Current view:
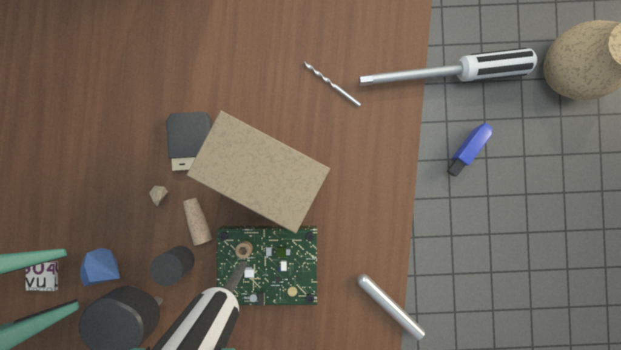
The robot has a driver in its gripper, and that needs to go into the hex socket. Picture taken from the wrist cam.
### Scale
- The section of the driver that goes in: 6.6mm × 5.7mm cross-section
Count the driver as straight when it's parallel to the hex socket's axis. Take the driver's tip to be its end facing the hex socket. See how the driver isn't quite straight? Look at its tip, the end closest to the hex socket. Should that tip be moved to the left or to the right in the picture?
Right
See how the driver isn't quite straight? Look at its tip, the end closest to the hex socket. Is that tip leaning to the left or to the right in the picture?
Left
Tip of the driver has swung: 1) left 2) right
1
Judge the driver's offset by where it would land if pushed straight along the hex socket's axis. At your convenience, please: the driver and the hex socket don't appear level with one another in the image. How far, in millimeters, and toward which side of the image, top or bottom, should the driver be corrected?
Toward the top, 10.0 mm
